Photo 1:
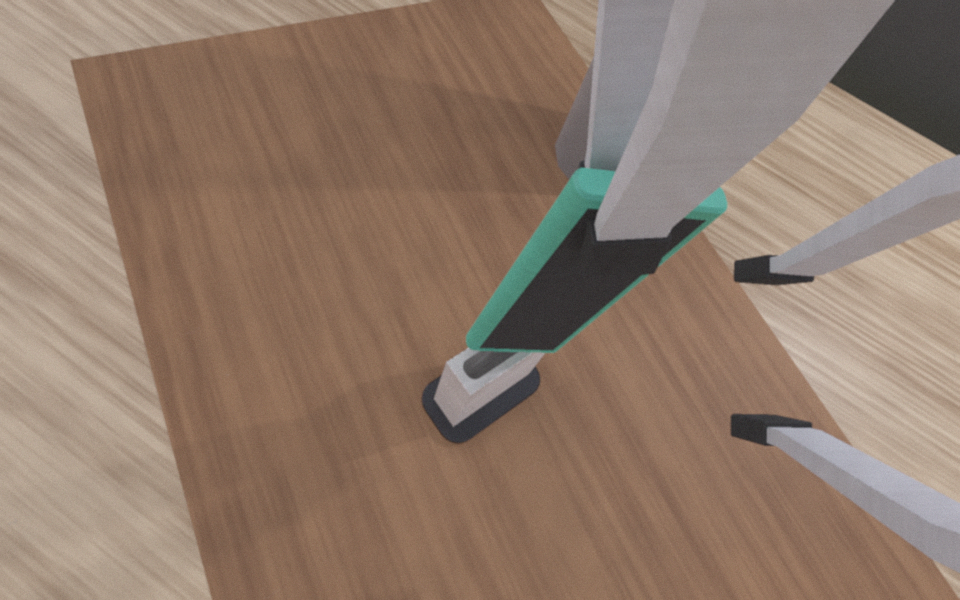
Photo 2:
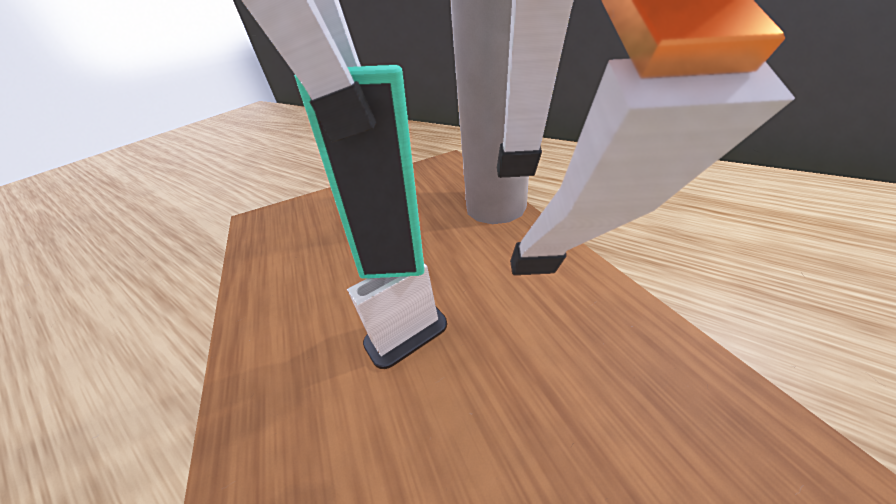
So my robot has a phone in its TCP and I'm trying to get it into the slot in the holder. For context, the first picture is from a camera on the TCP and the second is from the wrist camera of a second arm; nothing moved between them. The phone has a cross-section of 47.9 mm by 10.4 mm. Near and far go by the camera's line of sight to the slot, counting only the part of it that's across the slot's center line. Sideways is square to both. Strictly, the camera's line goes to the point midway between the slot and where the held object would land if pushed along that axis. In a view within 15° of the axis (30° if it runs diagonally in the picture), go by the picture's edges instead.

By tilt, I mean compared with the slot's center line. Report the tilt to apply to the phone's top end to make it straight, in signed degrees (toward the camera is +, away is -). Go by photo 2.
-3.5°
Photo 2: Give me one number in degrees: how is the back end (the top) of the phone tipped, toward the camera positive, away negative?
+3.5°
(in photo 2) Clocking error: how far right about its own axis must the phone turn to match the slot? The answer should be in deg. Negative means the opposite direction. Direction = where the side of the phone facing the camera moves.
33.4
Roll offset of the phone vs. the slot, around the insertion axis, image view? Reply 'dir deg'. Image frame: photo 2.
cw 33.4
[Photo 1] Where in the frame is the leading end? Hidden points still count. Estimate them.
[512, 342]
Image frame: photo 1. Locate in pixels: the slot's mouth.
[505, 347]
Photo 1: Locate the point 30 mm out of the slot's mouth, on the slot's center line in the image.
[518, 323]
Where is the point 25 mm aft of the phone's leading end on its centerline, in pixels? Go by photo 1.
[529, 324]
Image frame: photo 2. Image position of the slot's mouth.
[387, 277]
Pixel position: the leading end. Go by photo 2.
[392, 272]
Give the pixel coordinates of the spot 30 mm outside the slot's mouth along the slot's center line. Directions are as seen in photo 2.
[377, 246]
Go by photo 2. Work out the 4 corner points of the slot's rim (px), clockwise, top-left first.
[354, 289], [411, 258], [419, 265], [360, 298]
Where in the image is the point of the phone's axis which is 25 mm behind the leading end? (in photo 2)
[386, 247]
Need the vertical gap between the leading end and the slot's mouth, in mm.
2
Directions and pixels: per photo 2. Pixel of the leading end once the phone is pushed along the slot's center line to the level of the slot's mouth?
[392, 274]
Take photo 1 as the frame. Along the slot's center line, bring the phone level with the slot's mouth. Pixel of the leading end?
[511, 343]
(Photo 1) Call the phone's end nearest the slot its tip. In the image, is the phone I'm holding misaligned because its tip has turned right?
No
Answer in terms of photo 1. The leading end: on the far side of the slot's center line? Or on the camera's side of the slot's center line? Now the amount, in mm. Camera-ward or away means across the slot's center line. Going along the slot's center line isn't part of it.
4 mm to the far side
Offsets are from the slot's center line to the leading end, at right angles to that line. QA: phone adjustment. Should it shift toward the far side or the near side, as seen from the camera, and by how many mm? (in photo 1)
Near side, 4 mm
